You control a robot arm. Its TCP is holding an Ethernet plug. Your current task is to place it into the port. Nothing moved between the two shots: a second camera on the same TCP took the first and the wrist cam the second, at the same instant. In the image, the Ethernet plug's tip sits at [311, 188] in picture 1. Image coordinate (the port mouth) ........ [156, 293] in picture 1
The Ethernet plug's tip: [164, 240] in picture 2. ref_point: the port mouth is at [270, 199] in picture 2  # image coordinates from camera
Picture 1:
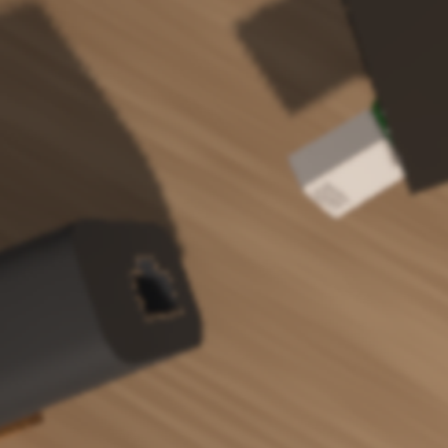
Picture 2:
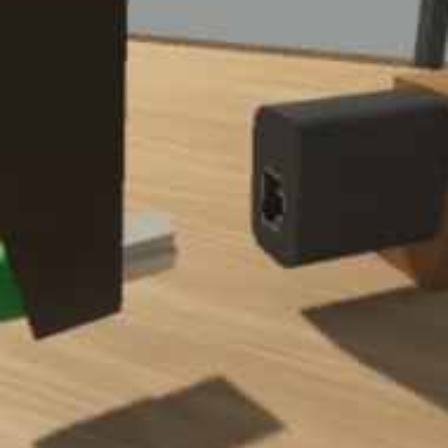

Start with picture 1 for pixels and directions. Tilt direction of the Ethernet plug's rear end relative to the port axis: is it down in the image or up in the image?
up
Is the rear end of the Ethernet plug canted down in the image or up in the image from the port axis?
up
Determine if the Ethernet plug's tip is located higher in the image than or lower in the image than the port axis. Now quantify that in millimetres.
higher, 6.5 mm
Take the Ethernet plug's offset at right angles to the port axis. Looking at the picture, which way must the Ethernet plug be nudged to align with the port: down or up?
Down
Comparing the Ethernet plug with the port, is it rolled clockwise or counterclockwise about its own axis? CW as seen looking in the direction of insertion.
clockwise
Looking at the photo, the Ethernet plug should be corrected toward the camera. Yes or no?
Yes
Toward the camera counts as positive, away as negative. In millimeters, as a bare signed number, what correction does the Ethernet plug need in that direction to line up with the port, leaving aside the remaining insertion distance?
2.9
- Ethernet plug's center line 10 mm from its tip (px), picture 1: [365, 156]
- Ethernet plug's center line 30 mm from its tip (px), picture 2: [24, 278]
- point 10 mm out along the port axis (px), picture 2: [229, 206]
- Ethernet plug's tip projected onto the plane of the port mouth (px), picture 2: [285, 219]
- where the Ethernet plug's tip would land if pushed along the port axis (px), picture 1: [148, 252]
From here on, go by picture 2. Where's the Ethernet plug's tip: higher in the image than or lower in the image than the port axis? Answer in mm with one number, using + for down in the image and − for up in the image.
4.7
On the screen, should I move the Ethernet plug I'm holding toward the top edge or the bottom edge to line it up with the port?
top
